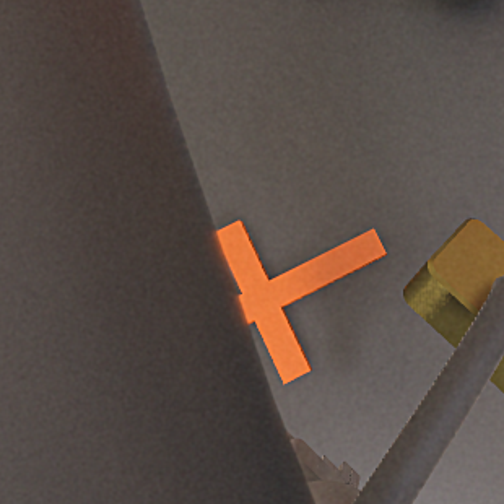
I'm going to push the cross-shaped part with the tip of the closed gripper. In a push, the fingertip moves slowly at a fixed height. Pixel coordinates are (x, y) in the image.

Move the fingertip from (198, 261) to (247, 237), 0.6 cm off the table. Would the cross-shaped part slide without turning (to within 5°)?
No.
